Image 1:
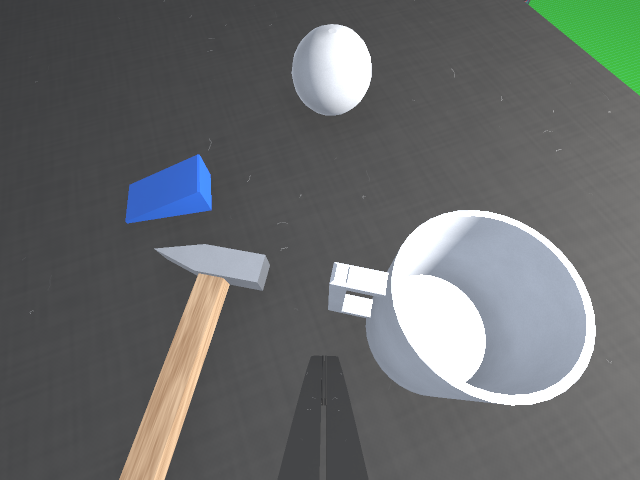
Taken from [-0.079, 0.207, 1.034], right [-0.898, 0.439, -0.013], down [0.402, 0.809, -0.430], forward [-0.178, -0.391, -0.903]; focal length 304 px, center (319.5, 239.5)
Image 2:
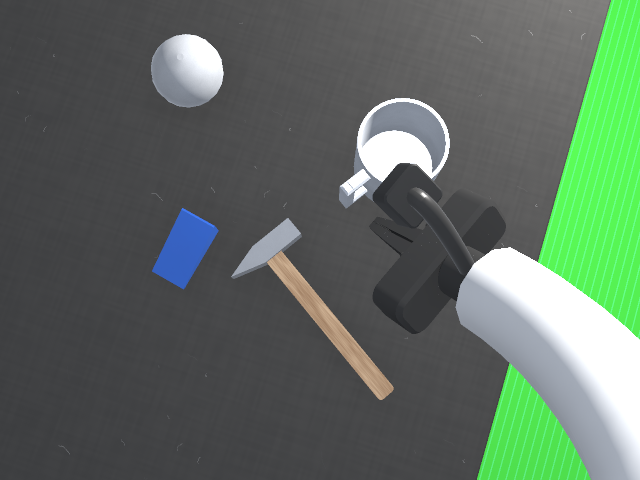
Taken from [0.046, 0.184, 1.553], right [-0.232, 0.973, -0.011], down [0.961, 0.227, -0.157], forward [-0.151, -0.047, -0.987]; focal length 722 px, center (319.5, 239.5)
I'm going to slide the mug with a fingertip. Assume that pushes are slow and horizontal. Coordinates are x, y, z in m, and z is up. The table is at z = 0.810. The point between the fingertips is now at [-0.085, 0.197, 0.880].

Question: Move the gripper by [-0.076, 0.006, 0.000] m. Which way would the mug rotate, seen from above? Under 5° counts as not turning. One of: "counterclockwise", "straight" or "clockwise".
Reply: straight

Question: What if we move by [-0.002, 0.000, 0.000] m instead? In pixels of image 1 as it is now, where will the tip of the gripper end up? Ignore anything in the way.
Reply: [327, 357]

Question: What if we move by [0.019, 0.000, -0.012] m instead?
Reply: [290, 378]
